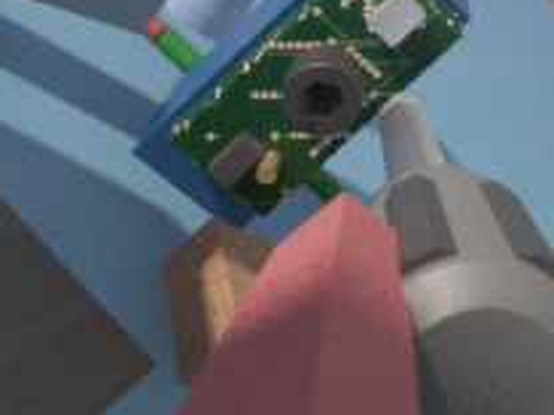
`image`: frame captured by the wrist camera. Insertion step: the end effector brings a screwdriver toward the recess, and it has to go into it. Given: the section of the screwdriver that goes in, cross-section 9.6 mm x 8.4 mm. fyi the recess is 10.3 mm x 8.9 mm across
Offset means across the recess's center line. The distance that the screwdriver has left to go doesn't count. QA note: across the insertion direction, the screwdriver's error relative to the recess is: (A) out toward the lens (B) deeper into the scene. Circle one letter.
A

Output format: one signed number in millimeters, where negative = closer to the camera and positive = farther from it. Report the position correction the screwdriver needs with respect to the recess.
3.6

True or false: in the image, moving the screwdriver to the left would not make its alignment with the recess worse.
True

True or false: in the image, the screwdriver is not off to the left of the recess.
True

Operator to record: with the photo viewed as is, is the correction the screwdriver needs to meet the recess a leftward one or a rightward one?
Leftward

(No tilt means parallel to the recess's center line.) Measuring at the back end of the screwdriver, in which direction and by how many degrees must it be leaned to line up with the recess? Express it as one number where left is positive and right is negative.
+2.1°

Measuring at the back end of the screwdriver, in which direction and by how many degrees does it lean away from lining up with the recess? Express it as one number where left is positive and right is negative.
-2.1°

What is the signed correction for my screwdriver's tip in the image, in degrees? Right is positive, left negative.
2.1°

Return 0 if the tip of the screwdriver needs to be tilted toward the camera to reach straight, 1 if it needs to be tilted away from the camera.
0

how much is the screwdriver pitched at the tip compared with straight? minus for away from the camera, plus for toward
-13.0°
